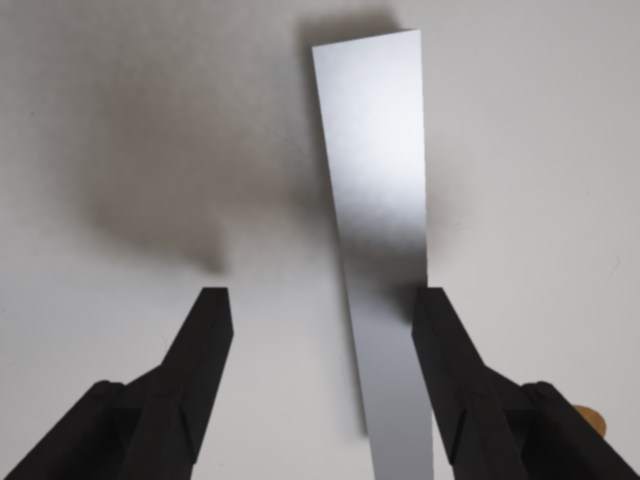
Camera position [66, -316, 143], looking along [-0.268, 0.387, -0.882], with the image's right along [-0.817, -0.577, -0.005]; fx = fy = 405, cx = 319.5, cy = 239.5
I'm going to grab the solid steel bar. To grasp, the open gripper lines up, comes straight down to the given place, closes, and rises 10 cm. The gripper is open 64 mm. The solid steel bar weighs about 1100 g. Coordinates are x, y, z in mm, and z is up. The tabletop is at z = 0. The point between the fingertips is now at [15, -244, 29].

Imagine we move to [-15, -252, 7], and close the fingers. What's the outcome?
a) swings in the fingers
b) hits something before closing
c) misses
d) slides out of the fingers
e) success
e

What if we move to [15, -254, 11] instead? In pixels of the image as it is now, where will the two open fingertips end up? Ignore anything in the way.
[253, 265] and [422, 265]

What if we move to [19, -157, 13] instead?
[139, 406] and [276, 406]

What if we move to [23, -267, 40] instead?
[239, 269] and [452, 269]

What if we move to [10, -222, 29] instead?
[214, 355] and [385, 355]
